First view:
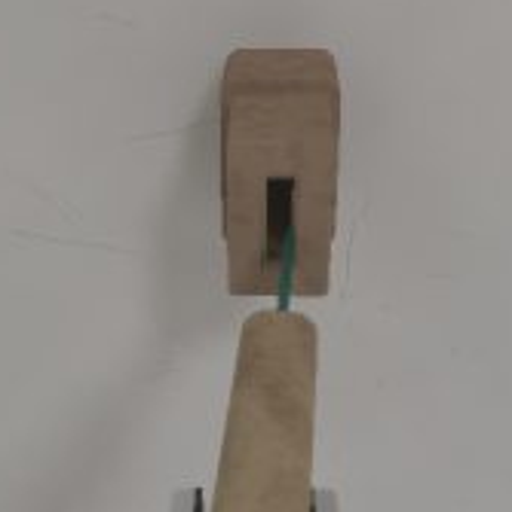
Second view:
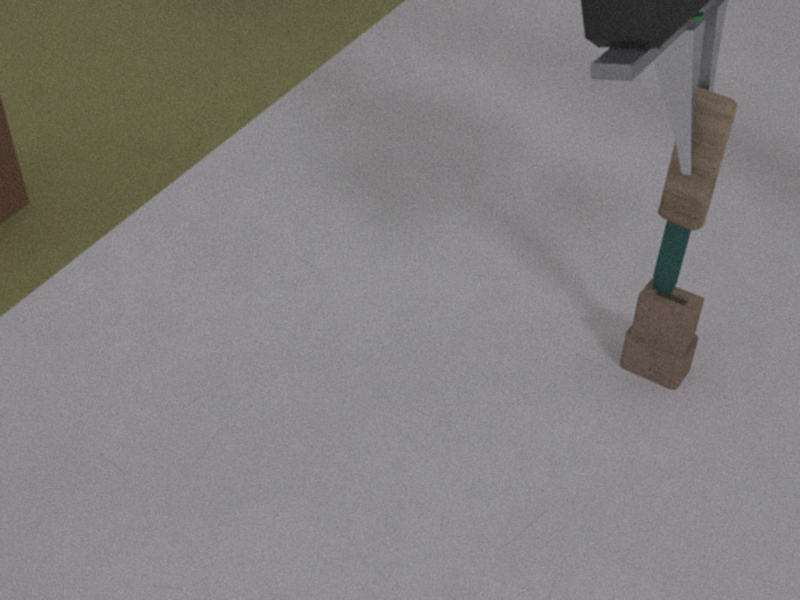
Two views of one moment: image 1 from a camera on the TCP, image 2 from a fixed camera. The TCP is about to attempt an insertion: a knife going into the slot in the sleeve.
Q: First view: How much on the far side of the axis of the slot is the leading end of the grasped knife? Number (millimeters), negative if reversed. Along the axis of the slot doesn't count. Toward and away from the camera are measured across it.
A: 5
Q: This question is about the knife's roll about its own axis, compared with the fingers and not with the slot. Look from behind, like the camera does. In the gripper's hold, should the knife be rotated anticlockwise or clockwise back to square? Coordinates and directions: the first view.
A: It should be rotated anticlockwise by 4 degrees.
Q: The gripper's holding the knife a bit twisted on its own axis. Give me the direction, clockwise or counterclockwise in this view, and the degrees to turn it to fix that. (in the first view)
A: Counterclockwise, 4°
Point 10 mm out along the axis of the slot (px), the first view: (279, 248)
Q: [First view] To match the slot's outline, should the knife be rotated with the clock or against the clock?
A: against
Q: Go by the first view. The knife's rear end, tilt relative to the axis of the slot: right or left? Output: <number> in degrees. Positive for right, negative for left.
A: -3
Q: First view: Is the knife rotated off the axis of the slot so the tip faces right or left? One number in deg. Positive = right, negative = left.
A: 3
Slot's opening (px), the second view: (671, 296)
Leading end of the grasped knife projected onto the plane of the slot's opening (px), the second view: (660, 294)
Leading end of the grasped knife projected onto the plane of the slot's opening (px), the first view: (288, 249)
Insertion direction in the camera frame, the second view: [0.00, 0.77, 0.64]
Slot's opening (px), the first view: (279, 222)
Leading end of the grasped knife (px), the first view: (288, 252)
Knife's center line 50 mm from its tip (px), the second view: (685, 200)
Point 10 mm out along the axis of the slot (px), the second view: (675, 279)
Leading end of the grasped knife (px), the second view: (661, 292)
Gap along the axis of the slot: 1 mm
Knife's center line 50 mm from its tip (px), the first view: (271, 417)
